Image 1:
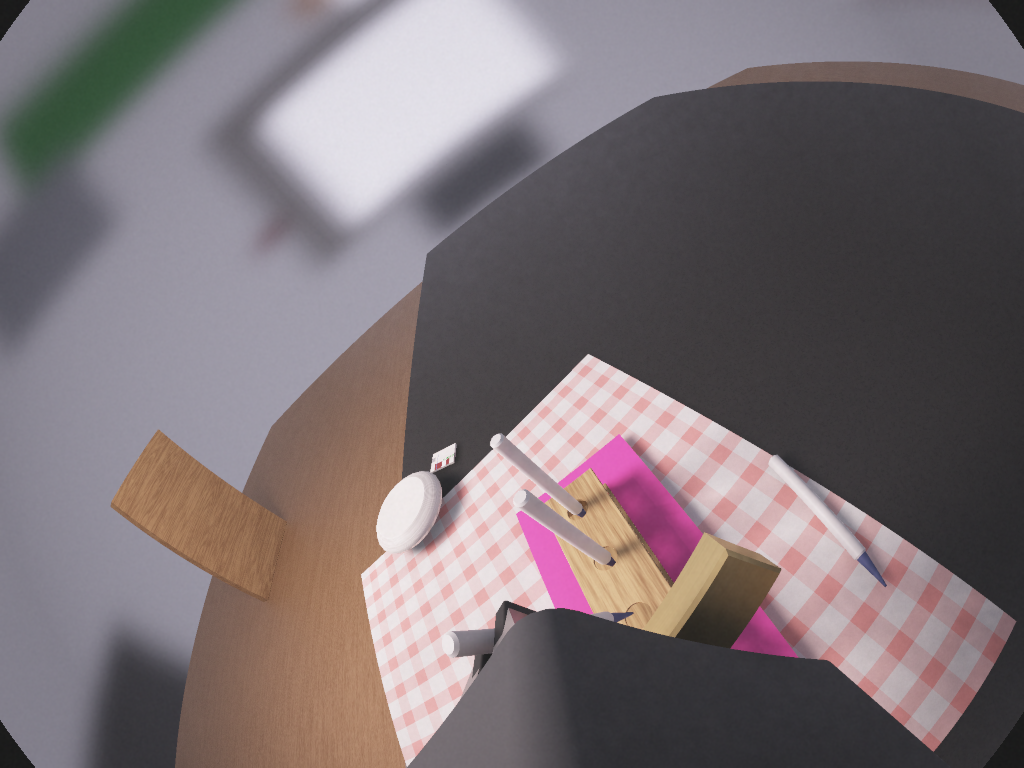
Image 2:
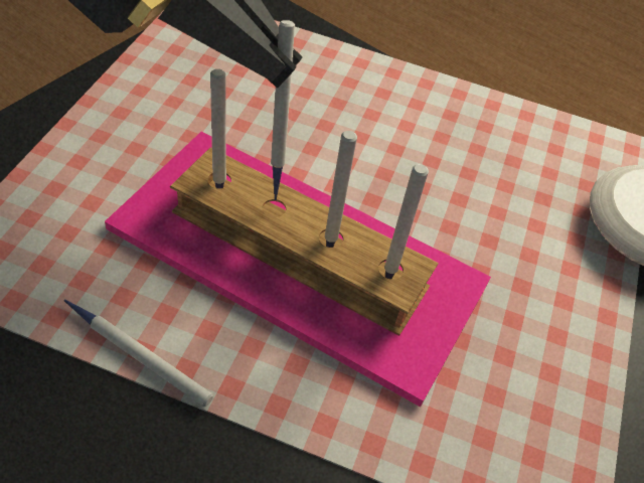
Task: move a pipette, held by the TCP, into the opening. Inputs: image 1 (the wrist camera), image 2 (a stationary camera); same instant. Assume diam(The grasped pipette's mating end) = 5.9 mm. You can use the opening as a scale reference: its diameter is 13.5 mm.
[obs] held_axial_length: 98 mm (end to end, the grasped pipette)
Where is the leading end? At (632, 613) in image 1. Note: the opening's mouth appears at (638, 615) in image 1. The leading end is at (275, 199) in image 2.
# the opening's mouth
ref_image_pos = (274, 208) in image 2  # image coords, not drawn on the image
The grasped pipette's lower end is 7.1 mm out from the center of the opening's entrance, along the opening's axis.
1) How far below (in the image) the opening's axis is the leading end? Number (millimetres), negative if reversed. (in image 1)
-0.3

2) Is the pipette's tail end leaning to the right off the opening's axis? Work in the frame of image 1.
no

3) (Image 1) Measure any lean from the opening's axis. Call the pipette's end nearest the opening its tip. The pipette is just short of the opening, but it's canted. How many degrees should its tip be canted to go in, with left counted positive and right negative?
+11.5°

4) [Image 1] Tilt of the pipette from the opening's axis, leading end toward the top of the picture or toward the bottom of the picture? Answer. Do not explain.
up

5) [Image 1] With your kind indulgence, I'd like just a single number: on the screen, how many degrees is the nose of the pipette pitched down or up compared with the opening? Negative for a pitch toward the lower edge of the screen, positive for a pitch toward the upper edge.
+13.8°

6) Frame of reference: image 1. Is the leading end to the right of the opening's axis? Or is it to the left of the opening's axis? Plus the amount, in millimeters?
left, 0.2 mm

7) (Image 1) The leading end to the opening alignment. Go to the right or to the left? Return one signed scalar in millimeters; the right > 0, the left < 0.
0.2

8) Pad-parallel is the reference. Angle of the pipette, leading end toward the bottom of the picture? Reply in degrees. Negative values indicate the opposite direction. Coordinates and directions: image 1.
0.0
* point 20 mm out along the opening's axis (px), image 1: (622, 609)
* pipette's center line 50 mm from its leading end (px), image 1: (563, 629)
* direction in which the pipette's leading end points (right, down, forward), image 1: [0.72, 0.35, 0.60]
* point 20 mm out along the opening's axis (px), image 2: (275, 183)
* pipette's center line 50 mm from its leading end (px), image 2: (280, 115)
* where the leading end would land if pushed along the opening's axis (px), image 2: (274, 208)
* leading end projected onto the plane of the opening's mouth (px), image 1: (637, 615)
